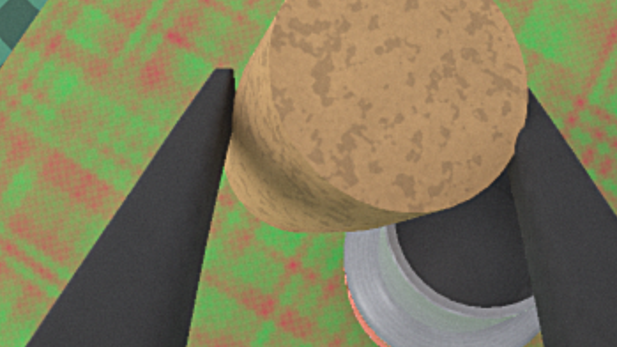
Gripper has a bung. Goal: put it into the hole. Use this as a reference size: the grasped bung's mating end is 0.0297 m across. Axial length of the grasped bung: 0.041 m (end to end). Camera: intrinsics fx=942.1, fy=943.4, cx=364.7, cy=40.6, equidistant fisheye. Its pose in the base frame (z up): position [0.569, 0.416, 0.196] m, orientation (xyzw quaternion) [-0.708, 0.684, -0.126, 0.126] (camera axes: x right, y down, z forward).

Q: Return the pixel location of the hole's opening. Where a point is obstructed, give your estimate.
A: [487, 215]
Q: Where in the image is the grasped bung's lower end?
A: [301, 153]
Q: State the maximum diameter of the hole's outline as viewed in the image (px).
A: 184
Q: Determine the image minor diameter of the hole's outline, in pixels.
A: 180
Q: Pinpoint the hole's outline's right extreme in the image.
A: [578, 213]
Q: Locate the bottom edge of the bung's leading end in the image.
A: [299, 233]
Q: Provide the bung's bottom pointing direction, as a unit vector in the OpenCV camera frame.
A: [-0.34, 0.32, 0.88]
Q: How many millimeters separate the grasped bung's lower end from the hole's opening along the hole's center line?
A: Can't tell exactly from nearly end-on: about 0 to 16 mm. A side view would help.
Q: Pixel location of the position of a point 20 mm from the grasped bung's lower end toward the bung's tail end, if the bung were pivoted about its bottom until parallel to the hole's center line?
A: [292, 117]
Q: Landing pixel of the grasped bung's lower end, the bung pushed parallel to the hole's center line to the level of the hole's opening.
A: [304, 169]
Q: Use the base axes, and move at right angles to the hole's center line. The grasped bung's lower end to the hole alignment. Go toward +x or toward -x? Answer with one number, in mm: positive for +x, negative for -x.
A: -6.6
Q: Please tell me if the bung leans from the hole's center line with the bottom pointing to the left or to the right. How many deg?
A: 20° left
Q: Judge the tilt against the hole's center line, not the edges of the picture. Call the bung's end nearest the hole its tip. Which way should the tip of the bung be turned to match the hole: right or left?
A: Right
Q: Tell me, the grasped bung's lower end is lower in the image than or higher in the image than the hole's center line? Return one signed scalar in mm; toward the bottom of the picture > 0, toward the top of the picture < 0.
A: -7.6
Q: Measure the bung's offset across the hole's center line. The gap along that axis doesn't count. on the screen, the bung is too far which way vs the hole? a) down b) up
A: b
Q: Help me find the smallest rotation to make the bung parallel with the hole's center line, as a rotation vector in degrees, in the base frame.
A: [-20, 0, 0]
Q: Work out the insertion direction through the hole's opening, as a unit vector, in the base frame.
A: [0.00, 0.00, -1.00]
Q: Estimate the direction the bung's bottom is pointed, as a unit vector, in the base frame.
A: [-0.01, 0.34, -0.94]
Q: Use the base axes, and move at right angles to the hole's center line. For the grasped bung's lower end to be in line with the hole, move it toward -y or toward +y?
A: -y
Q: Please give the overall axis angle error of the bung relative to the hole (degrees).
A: 20
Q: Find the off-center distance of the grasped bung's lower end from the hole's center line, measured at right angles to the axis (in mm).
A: 30.4
